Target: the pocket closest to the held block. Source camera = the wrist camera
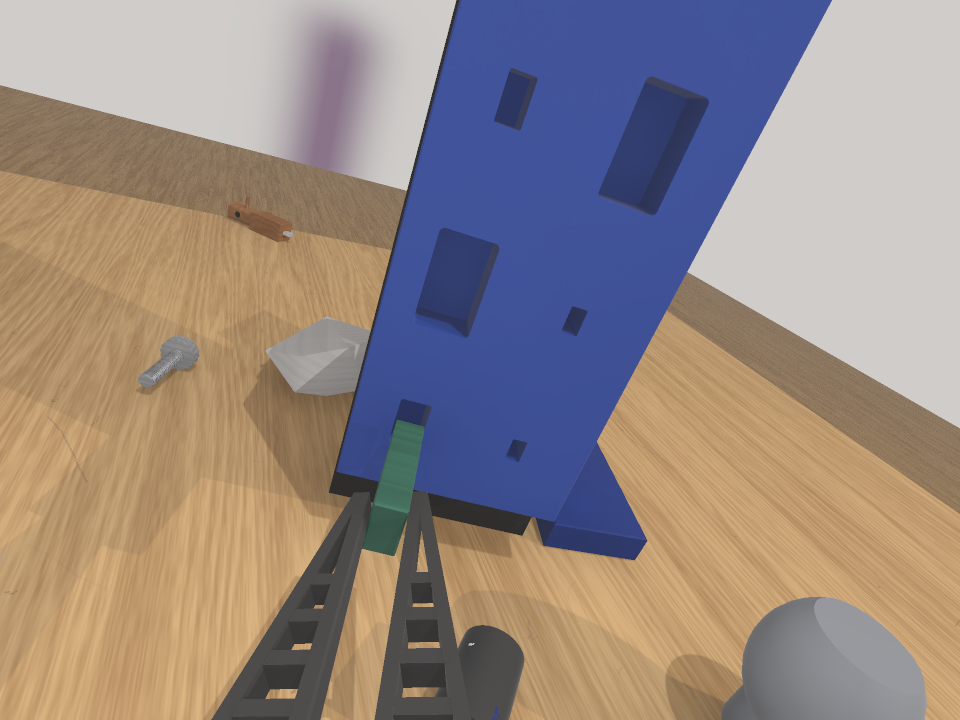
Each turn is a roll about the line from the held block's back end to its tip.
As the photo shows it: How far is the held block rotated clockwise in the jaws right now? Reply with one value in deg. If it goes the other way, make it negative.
18
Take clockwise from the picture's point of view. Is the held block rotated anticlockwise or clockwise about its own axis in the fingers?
Clockwise
